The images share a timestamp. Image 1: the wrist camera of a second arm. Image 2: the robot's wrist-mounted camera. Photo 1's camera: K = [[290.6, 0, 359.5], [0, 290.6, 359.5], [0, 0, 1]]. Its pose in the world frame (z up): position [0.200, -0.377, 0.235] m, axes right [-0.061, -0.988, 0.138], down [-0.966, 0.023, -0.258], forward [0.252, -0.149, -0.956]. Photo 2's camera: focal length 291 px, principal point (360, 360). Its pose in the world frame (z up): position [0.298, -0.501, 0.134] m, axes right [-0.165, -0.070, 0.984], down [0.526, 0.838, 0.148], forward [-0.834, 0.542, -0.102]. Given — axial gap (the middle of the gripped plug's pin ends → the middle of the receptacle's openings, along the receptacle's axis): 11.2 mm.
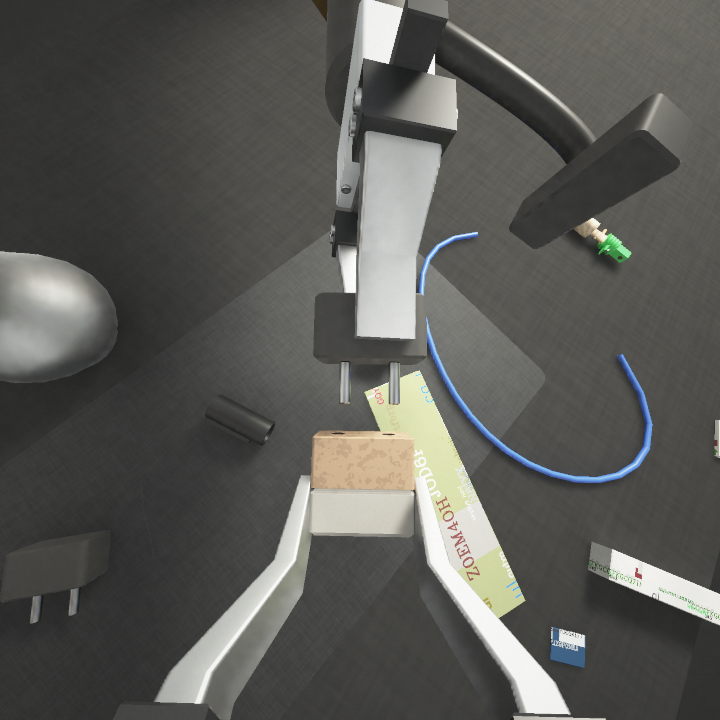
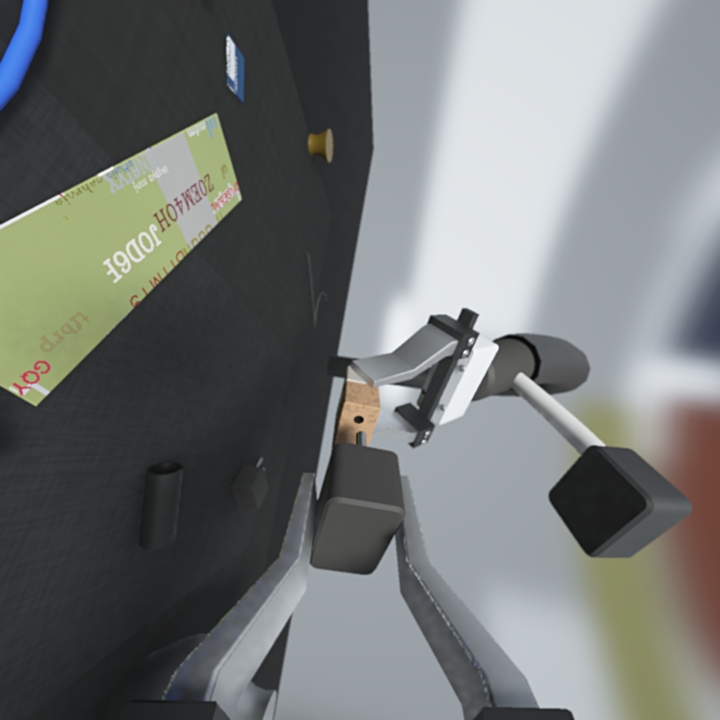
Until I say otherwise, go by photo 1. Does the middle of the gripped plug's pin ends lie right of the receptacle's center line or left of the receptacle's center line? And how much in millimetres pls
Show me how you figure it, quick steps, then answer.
Tip at (369, 404), receptacle at (363, 433)
Gap along the axis ≈ 11.2 mm
Pushed straight in, it lands at (368, 434)
Its miss has a component of 5.6 px right
Scale that way ≈ 2.63 px/mm
Offset = 5.6 / 2.63 = 2.1 mm
So: right, 2.1 mm
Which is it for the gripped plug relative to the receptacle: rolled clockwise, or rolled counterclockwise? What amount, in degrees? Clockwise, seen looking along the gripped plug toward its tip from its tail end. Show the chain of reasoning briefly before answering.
Across its tip, its midline runs from (339, 403) to (399, 404)
Matched to the receptacle, that would run from (338, 403) to (399, 404)
So it's rolled about 1° clockwise
So: clockwise, 1 degree
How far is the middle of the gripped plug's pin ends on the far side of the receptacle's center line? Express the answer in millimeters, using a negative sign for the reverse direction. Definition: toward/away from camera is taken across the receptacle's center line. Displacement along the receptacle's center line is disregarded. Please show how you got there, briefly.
Photo 1: tip at (369, 404), receptacle at (363, 433)
Photo 2: tip at (355, 449), receptacle at (354, 434)
Let g be the gap along the axis, d the offset away from photo 1's camera, and s the offset to the right in photo 1
s ≈ 2.1 mm
In photo 1 it looks 11.1 mm out along the axis: 0.99 g + 0.14 d = 11.1
In photo 2 it looks 0.9 mm across the axis (right is positive): -0.98 d + 0.2 s = 0.9
Solving: g = 11.3 mm, d = -0.5 mm
So: -0.5
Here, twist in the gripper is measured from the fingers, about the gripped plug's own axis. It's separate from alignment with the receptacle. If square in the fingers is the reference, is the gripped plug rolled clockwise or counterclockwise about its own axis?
clockwise
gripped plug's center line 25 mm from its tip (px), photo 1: (369, 339)
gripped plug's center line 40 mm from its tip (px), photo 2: (353, 542)
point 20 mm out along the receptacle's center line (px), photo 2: (353, 468)
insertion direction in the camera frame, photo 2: [0.01, -0.50, 0.87]
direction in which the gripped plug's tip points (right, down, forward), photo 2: [0.01, -0.50, 0.87]
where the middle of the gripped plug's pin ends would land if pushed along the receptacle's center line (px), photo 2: (356, 431)
